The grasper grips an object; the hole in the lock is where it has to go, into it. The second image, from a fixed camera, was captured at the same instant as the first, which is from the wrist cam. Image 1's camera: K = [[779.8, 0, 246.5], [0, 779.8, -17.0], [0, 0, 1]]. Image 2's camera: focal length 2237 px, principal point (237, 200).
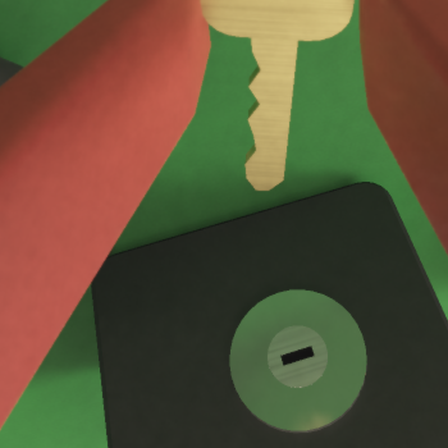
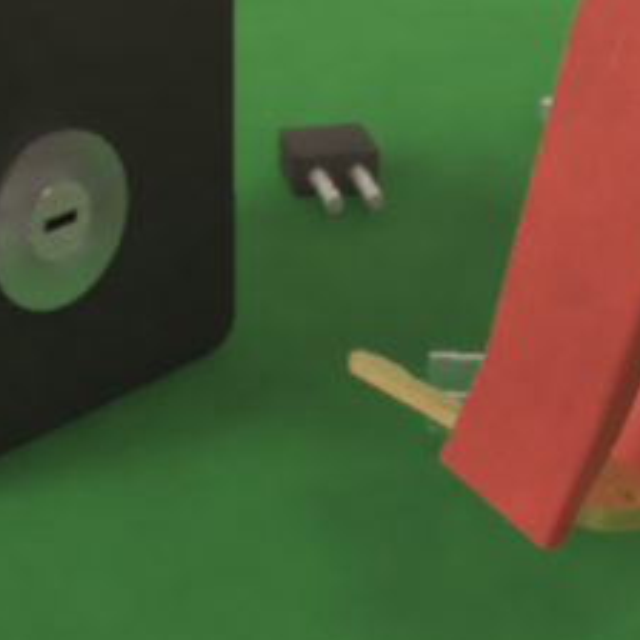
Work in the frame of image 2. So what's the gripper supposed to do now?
Tilt the object's tail end 5.4° up in the image and 7.6° farther from the camera, pivoting on its tip. Twist it 16.9° counterclockwise, as seen from its tail end. Move the object 2.5 mm up in the image and 1.8 mm closer to the camera. Then guide it straight in.
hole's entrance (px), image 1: (297, 355)
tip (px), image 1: (262, 185)
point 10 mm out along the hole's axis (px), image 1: (293, 334)
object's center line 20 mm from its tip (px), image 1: (268, 100)
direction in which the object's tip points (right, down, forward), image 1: [-0.03, 0.77, 0.64]
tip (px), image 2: (355, 357)
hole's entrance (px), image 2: (60, 221)
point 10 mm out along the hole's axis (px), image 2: (107, 239)
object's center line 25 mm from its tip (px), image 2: (484, 429)
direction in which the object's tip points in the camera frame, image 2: [-0.61, -0.31, 0.73]
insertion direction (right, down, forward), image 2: [-0.73, -0.26, 0.63]
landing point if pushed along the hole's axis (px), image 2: (61, 239)
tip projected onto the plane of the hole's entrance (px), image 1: (292, 341)
